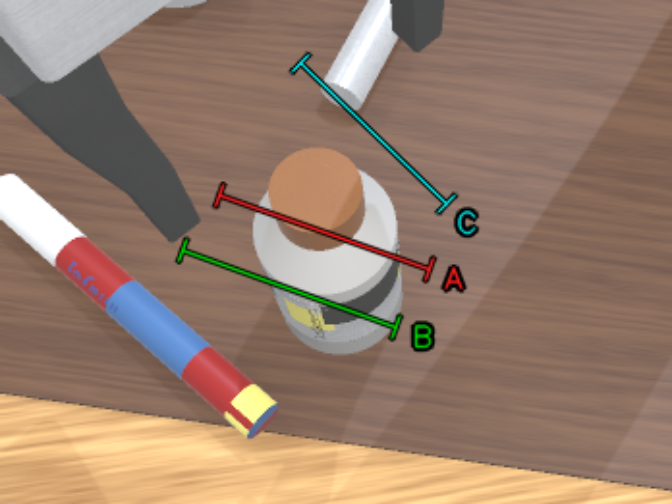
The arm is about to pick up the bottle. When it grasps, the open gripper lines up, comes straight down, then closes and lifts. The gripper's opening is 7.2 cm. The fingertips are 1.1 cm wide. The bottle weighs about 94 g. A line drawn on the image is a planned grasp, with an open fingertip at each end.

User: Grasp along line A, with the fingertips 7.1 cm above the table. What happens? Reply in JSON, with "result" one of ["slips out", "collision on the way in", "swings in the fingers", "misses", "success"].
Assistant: {"result": "success"}
